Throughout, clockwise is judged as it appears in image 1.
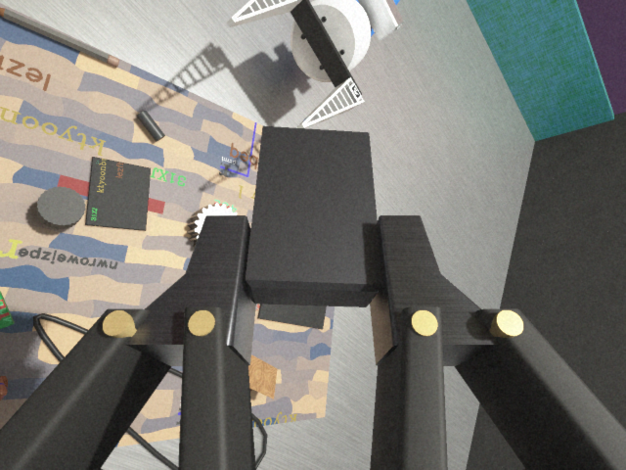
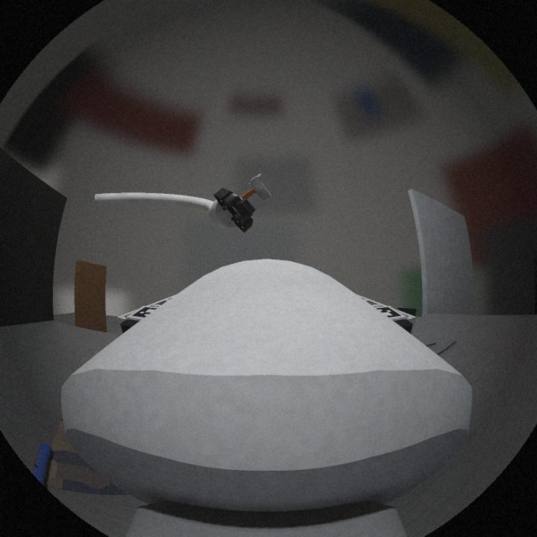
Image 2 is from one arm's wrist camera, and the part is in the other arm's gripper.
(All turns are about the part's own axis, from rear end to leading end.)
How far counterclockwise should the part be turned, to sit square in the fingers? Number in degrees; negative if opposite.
4.1
